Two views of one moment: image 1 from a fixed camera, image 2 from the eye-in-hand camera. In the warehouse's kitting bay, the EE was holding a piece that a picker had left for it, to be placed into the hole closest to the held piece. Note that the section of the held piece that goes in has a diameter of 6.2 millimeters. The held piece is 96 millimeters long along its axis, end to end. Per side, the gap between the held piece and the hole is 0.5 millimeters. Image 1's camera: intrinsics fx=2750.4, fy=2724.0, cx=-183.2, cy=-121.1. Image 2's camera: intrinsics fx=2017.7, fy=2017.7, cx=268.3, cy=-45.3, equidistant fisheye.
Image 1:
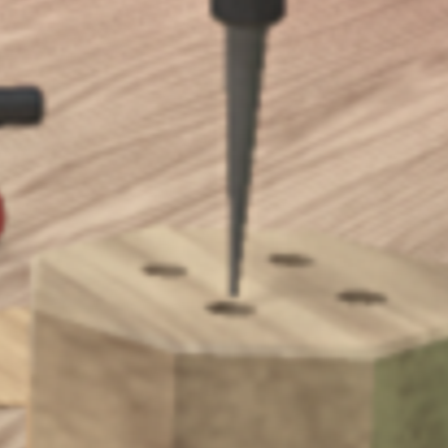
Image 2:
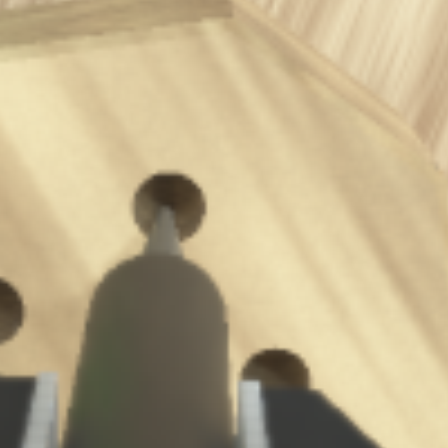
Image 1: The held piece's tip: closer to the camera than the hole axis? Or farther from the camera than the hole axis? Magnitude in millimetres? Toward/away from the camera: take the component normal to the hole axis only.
0.1 mm farther
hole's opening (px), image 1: (230, 309)
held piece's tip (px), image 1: (233, 296)
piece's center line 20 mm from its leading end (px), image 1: (240, 154)
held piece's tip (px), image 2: (165, 213)
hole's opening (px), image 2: (168, 207)
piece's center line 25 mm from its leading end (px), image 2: (160, 275)
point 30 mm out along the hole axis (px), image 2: (168, 282)
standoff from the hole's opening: 1.8 mm
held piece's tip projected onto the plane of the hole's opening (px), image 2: (165, 209)
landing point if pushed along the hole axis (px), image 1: (233, 308)
